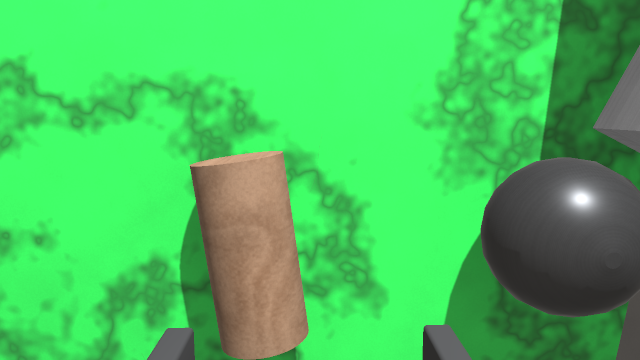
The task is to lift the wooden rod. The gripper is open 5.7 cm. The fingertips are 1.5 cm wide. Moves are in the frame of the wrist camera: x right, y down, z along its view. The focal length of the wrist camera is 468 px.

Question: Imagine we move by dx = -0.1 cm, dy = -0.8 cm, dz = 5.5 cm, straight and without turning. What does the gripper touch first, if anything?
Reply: Nothing

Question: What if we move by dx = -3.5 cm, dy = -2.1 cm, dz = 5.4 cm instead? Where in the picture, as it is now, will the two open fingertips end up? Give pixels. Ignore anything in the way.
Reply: (140, 243) and (295, 242)
